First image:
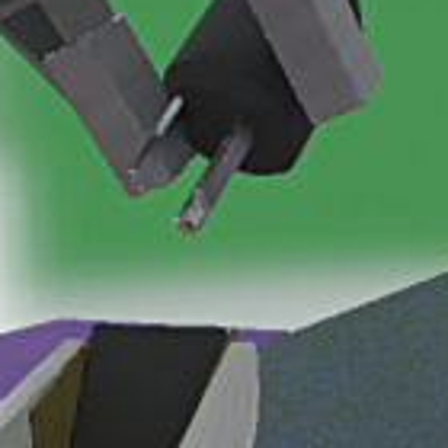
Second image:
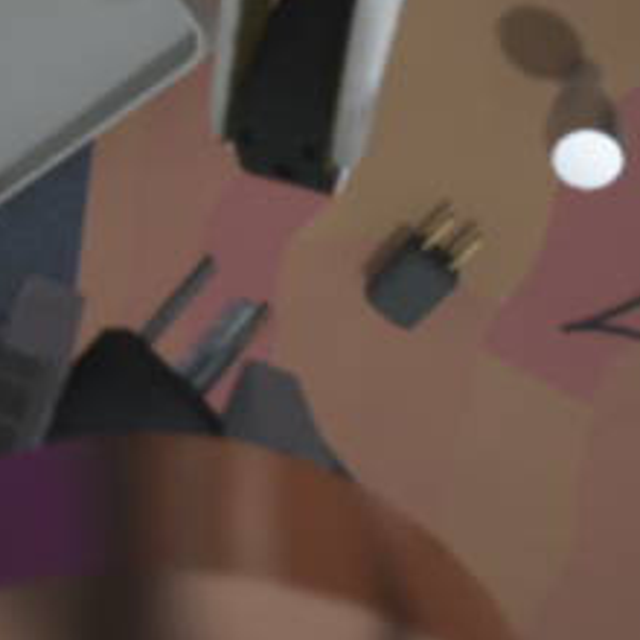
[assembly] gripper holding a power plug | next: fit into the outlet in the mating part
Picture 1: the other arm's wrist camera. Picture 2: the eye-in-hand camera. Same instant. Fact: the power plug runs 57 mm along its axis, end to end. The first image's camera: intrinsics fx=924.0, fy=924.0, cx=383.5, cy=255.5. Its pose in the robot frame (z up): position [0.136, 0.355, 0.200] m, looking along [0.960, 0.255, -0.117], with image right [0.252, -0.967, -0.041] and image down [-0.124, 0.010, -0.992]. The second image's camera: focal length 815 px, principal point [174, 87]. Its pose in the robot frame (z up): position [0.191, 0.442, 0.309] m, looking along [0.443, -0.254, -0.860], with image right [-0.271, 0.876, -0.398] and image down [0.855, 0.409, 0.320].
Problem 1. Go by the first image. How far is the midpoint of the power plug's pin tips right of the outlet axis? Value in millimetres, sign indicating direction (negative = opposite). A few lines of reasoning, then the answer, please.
Leading end at [176, 209], outlet at [171, 355]
Gap along the axis ≈ 27.8 mm
Pushed straight in, it lands at [154, 354]
Its miss has a component of 17.5 px left
Scale that way ≈ 6.38 px/mm
Offset = 17.5 / 6.38 = 2.7 mm
Answer: -2.7
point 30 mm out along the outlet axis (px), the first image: [193, 200]
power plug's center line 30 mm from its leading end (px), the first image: [250, 88]
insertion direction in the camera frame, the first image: [-0.01, 0.86, -0.51]
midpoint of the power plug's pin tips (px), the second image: [244, 292]
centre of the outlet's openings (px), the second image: [280, 158]
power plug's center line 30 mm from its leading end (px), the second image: [128, 426]
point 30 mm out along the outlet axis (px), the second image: [226, 299]
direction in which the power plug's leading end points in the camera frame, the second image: [0.67, -0.69, 0.27]
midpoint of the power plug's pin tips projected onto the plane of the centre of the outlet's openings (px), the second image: [294, 161]
